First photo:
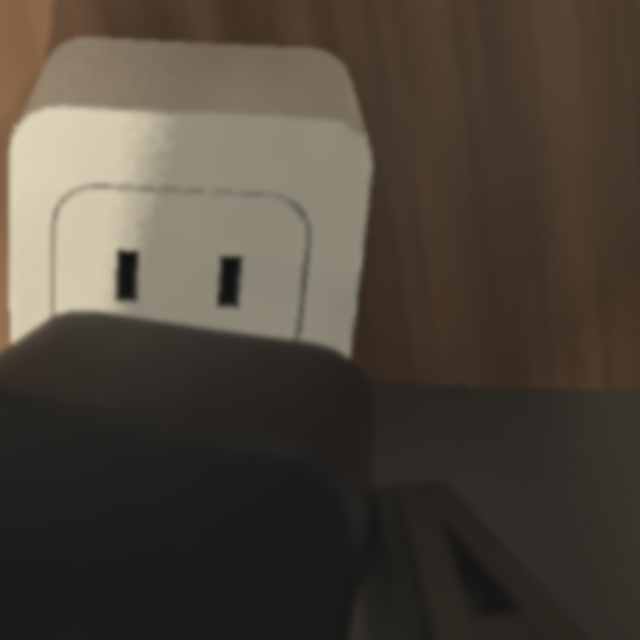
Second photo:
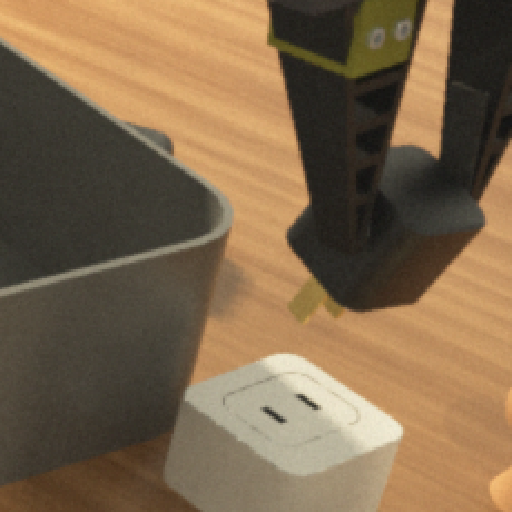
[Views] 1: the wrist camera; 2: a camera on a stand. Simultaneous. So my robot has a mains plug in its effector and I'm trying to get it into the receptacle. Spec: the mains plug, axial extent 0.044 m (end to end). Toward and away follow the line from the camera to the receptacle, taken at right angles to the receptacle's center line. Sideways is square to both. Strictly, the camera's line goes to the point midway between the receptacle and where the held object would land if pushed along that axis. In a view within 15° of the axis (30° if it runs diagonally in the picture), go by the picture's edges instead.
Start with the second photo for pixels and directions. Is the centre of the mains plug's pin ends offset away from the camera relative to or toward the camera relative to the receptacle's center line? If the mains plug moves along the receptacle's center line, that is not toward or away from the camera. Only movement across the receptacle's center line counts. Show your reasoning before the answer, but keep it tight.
The second photo: leading end at (311, 313), receptacle at (291, 408)
The first photo: leading end at (211, 421), receptacle at (178, 279)
Let g be the gap along the axis, d the offset away from the second photo's camera, and s the offset to the right in the second photo
s ≈ -1.7 mm
In the second photo it looks 24.1 mm out along the axis: 0.84 g + 0.54 d = 24.1
In the first photo it looks 4.7 mm across the axis (right is positive): -0.81 d - 0.59 s = 4.7
Solving: g = 31.6 mm, d = -4.6 mm
=> Toward
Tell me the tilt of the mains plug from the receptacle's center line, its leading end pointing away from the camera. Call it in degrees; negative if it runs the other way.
3
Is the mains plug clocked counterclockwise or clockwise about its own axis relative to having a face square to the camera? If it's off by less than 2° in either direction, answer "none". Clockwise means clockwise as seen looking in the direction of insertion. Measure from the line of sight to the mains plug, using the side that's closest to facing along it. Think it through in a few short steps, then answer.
Across its leading end, its midline runs from (304, 303) to (319, 322)
Square to the camera, that would run from (301, 305) to (322, 321)
So it's rolled about 25° clockwise
=> Clockwise
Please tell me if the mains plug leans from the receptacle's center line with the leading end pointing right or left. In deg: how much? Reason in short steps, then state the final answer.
Leading end at (311, 313)
30 mm back along its center line: (383, 228)
If it were straight, that would be at (342, 208)
The difference has a component of 45.0 px right
At about 4.38 px/mm, that's 45.0 / 4.38 = 10.3 mm
Its rear end leans asin(10.3 / 30) = 20° that way, so its leading end points left
=> Left, 20°
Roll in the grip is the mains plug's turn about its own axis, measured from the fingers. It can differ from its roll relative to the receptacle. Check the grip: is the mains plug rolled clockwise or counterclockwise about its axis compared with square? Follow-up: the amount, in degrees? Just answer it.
Clockwise, 5°
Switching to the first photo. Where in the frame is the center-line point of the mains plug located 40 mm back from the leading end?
(120, 584)
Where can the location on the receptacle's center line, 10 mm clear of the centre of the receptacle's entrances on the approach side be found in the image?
(174, 320)
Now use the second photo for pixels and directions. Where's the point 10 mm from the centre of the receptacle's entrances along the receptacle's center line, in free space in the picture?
(300, 376)
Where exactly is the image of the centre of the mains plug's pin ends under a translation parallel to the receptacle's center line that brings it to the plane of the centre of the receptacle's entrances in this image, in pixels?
(281, 415)
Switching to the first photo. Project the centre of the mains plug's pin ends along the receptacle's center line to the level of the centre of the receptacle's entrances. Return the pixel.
(216, 273)
